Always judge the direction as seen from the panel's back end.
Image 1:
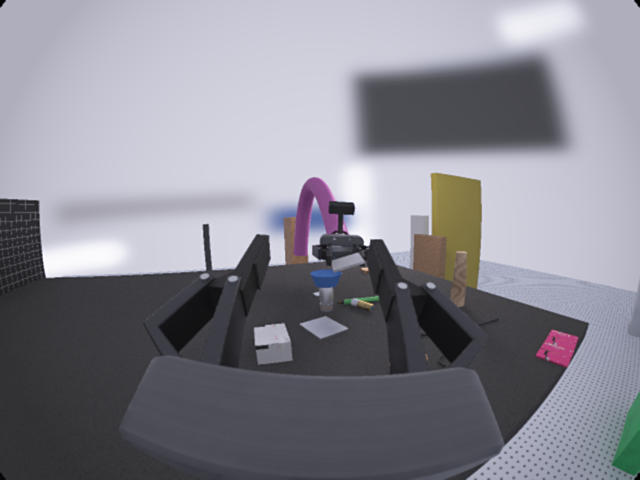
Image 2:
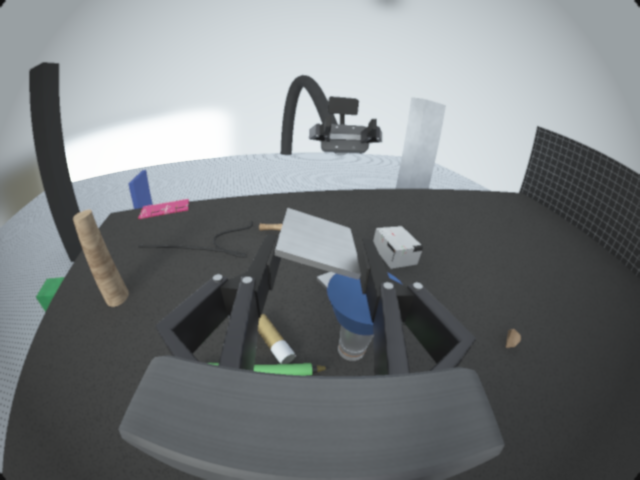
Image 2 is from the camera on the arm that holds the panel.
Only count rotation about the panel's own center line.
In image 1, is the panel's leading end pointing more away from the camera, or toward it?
toward
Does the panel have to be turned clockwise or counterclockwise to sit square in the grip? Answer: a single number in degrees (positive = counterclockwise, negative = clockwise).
+18
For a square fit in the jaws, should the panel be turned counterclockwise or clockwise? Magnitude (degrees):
18° counterclockwise
